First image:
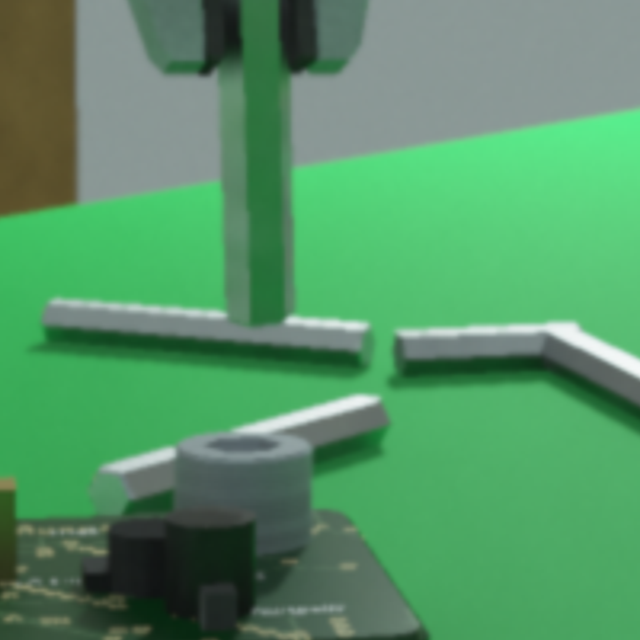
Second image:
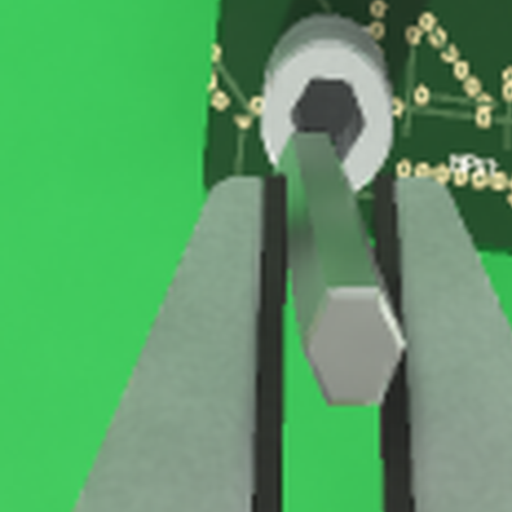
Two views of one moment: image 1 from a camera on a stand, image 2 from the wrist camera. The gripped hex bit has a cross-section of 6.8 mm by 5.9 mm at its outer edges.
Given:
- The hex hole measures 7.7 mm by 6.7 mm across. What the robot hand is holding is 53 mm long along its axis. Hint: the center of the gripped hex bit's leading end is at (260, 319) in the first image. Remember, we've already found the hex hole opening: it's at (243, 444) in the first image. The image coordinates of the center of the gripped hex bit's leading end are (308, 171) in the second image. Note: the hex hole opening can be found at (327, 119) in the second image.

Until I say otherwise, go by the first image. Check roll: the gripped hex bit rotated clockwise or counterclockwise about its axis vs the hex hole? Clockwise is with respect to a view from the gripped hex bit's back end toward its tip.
Counterclockwise

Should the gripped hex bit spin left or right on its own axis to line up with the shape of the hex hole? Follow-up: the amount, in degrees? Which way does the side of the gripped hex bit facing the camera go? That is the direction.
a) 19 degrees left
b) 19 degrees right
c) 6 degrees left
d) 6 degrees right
c

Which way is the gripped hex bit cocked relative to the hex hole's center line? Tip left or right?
Right

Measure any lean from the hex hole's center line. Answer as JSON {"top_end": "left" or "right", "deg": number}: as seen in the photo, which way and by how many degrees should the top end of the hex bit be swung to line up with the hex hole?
{"top_end": "right", "deg": 2}

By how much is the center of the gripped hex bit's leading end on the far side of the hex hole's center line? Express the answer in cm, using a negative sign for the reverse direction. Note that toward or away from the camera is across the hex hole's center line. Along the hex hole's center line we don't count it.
0.10

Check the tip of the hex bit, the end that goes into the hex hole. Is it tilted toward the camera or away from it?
Away from it

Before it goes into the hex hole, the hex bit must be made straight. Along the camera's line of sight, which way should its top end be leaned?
Away from the camera

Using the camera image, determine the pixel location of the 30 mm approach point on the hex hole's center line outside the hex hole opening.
(244, 132)

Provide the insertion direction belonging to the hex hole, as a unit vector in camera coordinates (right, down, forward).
[-0.03, 0.99, 0.17]

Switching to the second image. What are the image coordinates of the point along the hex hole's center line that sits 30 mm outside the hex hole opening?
(330, 242)

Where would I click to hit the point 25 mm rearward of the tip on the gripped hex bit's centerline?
(326, 240)

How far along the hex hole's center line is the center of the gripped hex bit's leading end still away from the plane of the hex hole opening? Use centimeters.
1.20 cm

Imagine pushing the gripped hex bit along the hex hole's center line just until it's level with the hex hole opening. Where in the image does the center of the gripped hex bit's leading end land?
(309, 126)

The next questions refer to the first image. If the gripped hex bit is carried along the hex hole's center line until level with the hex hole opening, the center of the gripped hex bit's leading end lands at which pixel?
(260, 442)

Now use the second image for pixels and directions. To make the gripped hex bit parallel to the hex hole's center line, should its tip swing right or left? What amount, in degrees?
3 degrees right

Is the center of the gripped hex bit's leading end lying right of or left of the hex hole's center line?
Left

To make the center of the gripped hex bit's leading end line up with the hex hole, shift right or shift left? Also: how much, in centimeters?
0.18 cm right
